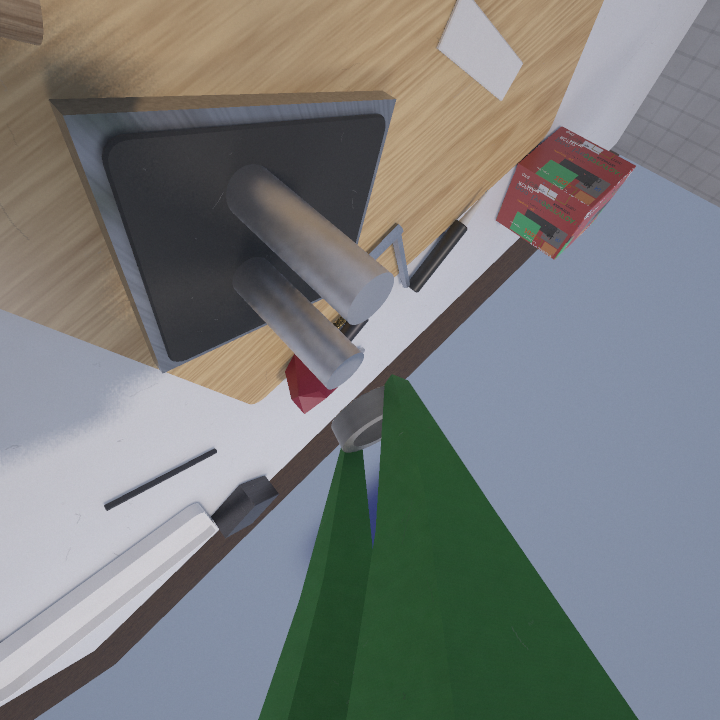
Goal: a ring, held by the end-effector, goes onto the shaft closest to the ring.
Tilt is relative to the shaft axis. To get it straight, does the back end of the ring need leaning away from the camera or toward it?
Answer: Away from the camera
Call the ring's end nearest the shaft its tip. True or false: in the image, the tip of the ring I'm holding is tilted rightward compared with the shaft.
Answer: True
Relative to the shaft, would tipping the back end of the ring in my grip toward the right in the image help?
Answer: Yes
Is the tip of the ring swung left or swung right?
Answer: It's swung right.
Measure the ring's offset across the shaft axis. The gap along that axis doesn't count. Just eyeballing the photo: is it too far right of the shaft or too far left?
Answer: It's too far left.
